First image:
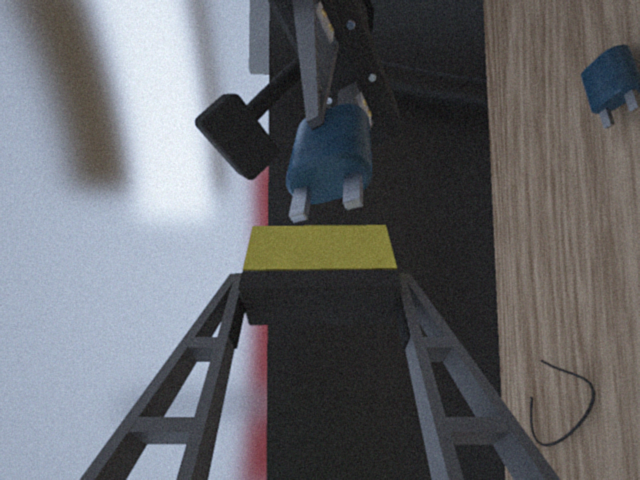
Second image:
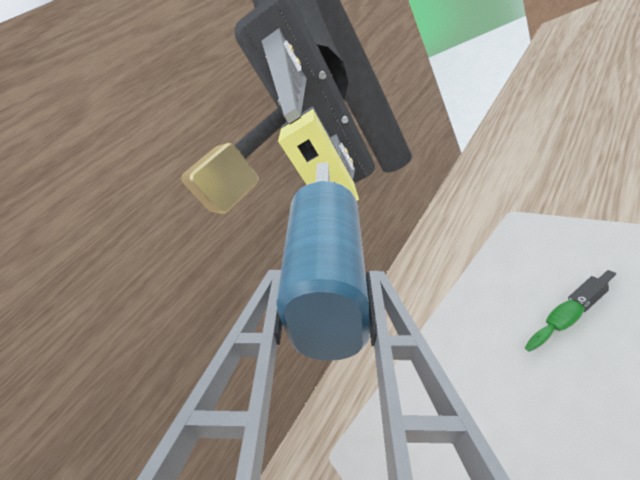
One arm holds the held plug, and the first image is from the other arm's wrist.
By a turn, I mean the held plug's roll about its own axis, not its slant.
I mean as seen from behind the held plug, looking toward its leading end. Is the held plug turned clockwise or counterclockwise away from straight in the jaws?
Counterclockwise
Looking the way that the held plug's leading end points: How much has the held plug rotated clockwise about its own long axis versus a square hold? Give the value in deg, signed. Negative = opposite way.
-7
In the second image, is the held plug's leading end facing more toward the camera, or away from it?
Away
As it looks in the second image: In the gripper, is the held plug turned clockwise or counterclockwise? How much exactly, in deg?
7° counterclockwise
